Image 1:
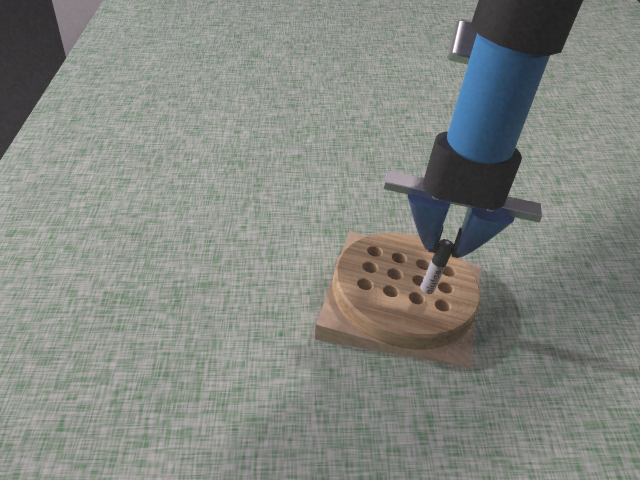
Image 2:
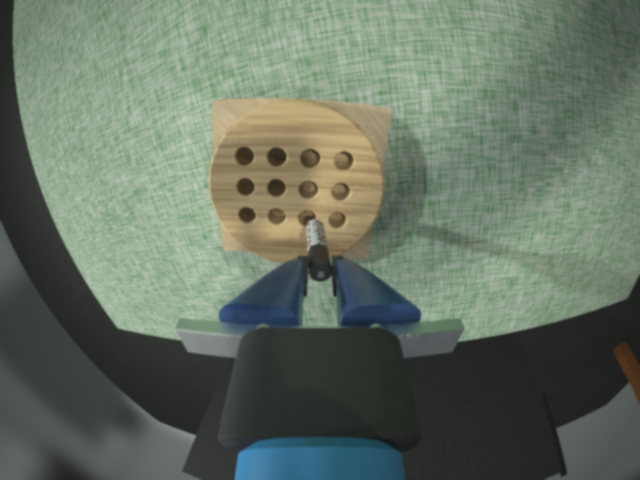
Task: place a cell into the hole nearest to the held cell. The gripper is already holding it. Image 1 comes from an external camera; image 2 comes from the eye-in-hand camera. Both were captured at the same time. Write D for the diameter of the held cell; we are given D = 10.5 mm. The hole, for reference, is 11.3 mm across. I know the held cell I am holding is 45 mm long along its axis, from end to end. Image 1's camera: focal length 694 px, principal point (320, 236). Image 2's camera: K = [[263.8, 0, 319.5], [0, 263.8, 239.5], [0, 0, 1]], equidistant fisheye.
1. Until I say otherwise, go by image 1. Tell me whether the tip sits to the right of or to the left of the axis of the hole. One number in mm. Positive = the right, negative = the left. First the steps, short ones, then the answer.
Tip at (427, 289), hole at (416, 298)
Gap along the axis ≈ 10.9 mm
Pushed straight in, it lands at (423, 299)
Its miss has a component of 7.1 px to the right
Scale that way ≈ 1.4 px/mm
Offset = 7.1 / 1.4 = 5.1 mm
Final answer: 5.1
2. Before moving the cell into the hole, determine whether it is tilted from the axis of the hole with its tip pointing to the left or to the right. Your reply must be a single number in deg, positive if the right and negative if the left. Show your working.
Tip at (427, 289)
30 mm back along its center line: (440, 258)
If it were straight, that would be at (437, 258)
The difference has a component of 3.2 px to the right
At about 1.48 px/mm, that's 3.2 / 1.48 = 2.2 mm
Its back end leans asin(2.2 / 30) = 4° that way, so its tip points to the left
Final answer: -4
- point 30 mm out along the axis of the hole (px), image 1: (426, 268)
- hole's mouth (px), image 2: (307, 218)
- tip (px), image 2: (315, 227)
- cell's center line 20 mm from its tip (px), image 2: (317, 245)
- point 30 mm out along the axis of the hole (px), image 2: (304, 244)
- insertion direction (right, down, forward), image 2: [0.00, -0.52, 0.85]
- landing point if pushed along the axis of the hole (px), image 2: (315, 218)
